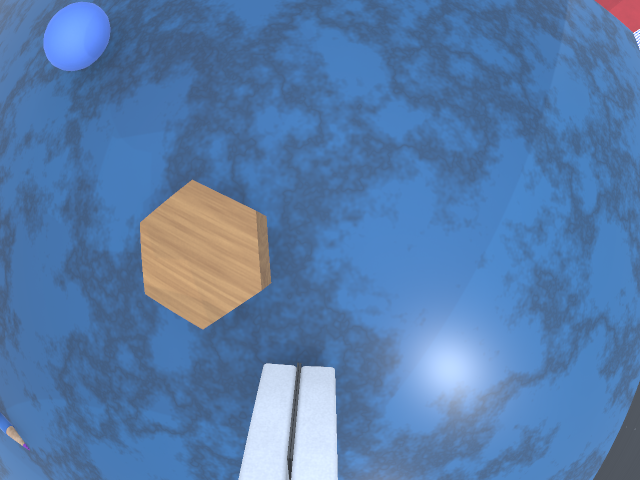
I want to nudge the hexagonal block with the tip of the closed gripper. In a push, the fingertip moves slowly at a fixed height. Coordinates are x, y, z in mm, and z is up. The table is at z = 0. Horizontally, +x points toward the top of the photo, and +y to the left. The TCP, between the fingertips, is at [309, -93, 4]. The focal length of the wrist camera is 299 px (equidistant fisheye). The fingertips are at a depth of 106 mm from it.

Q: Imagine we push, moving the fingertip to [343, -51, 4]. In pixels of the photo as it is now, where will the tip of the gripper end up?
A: [189, 290]

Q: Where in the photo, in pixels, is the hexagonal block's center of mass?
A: [205, 254]

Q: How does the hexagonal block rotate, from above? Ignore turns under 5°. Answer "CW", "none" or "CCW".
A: CW

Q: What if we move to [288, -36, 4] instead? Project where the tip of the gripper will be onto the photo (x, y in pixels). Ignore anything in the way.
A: [172, 409]

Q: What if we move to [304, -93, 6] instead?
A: [299, 392]
